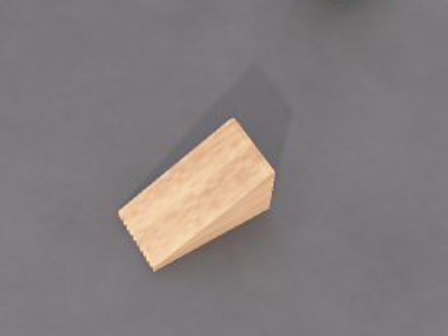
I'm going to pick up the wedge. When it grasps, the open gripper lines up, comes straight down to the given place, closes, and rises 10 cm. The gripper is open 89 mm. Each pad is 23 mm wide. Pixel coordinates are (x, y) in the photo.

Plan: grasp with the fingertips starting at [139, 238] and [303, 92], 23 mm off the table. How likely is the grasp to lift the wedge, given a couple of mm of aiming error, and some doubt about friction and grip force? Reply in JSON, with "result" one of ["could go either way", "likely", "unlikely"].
{"result": "could go either way"}
